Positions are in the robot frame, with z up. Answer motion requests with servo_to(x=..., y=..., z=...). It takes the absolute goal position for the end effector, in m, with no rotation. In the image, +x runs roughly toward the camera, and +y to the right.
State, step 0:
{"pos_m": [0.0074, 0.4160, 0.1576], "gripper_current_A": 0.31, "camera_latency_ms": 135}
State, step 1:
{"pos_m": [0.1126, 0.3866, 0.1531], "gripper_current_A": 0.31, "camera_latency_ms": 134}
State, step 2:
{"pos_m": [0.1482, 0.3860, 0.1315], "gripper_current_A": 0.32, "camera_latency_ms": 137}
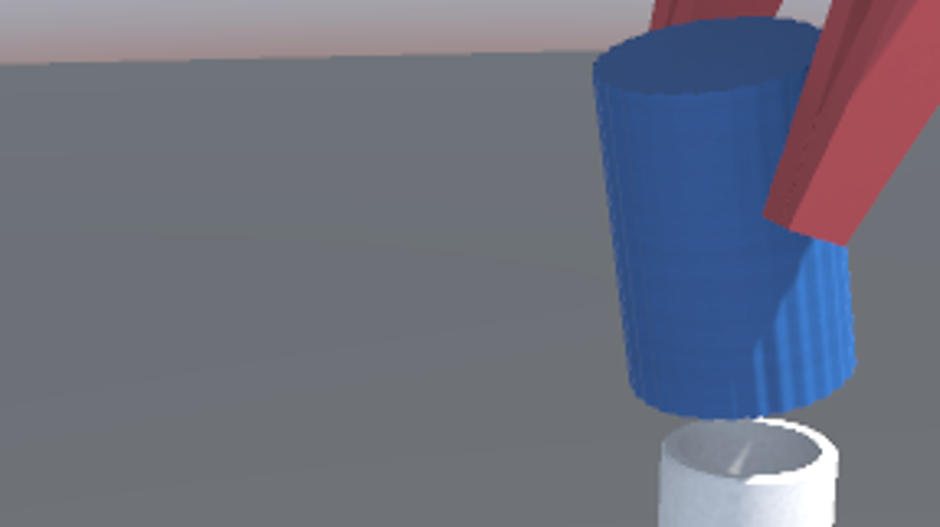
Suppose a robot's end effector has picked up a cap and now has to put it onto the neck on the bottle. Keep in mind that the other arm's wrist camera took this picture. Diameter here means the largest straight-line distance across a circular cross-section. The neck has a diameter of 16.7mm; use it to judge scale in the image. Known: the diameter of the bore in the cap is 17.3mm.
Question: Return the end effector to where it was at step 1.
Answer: servo_to(x=0.1126, y=0.3866, z=0.1531)

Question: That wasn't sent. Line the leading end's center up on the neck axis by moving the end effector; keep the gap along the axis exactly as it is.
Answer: servo_to(x=0.1482, y=0.3871, z=0.1315)
